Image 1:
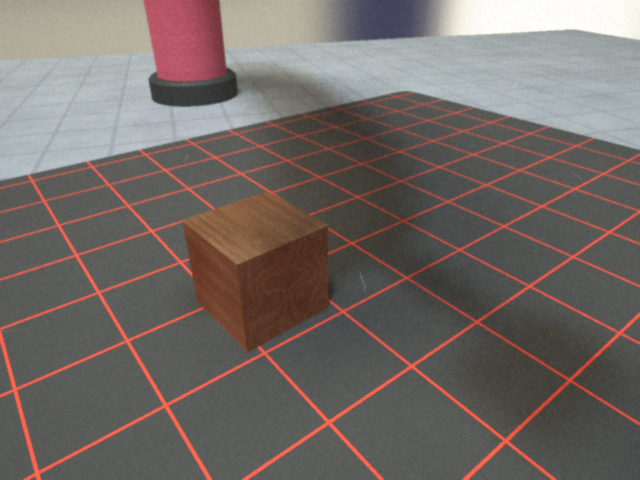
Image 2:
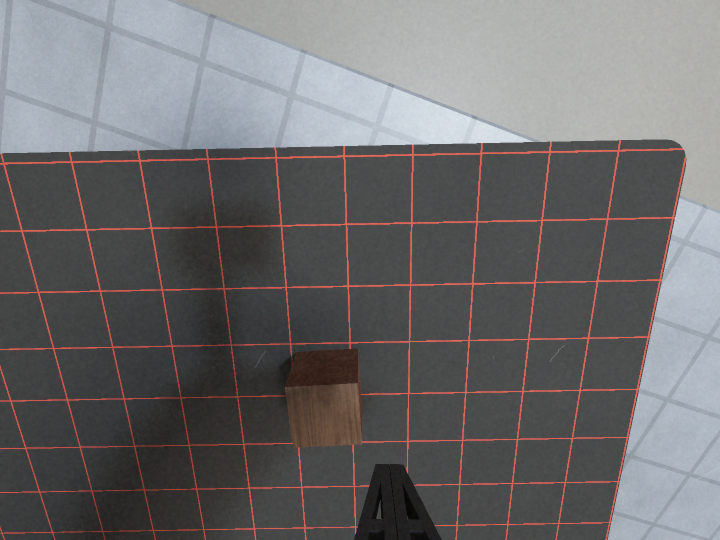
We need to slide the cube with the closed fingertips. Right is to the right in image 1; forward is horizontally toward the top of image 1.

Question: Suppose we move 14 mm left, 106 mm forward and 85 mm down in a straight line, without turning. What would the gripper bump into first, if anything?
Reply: Nothing
